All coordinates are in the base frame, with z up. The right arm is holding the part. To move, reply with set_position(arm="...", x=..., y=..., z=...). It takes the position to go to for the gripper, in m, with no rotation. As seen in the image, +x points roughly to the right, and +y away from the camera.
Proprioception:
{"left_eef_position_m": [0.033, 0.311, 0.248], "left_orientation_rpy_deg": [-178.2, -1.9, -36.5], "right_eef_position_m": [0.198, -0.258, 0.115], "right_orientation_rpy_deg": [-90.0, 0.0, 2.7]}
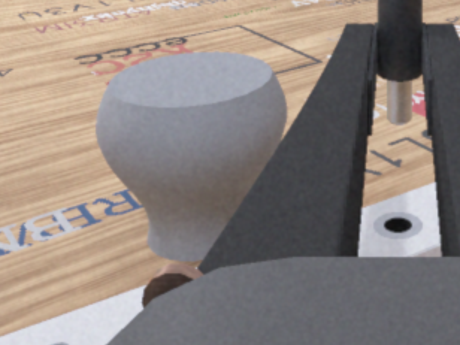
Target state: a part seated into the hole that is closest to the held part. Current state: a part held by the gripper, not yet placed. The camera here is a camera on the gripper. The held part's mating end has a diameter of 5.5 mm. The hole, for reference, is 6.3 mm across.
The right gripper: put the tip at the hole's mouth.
set_position(arm="right", x=0.198, y=-0.261, z=0.092)
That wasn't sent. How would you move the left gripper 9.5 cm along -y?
set_position(arm="left", x=0.033, y=0.216, z=0.248)
